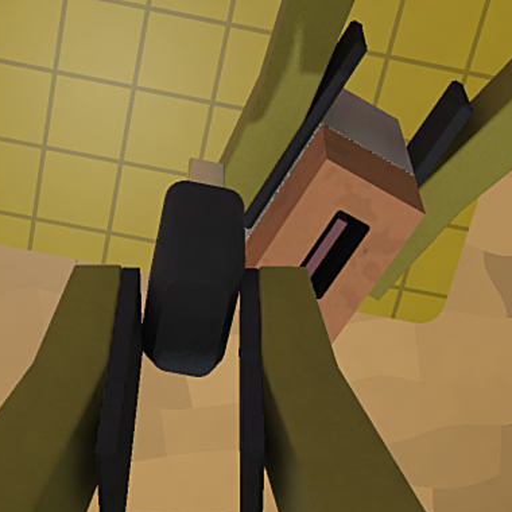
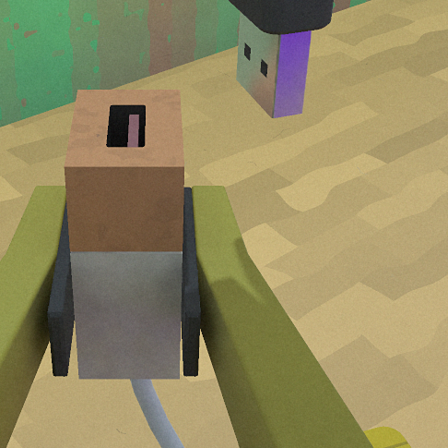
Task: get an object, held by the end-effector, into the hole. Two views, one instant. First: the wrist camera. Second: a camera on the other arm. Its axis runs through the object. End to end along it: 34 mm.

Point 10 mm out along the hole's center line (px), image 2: [125, 55]
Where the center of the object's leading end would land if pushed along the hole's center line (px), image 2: [266, 121]
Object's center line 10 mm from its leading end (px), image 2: [274, 25]

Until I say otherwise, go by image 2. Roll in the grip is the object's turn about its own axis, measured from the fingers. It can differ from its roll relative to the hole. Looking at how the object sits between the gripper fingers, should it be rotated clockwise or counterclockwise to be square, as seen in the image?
Counterclockwise

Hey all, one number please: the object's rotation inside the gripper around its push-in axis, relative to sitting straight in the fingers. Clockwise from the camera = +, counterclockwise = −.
11°
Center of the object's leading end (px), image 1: [198, 204]
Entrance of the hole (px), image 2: [126, 125]
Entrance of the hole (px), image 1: [329, 255]
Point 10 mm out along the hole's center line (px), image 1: [332, 290]
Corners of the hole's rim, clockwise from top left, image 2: [110, 104], [145, 104], [145, 147], [105, 147]

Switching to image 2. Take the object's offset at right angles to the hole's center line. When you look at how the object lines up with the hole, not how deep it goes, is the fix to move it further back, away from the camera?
No

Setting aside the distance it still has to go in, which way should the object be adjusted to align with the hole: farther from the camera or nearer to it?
Nearer
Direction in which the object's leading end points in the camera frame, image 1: [0.02, -0.47, 0.88]

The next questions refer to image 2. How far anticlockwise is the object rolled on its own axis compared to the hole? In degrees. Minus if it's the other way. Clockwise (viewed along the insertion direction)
18

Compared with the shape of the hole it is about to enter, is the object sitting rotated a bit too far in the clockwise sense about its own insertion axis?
No
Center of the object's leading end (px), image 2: [268, 97]
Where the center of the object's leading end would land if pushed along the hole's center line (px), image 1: [199, 193]

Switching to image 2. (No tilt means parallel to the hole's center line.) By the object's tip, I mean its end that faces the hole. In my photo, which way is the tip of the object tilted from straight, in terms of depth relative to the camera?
Away from the camera

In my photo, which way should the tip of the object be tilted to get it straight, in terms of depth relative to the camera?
Toward the camera

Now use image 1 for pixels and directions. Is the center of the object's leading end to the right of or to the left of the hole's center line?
Left

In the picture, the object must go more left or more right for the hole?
More right
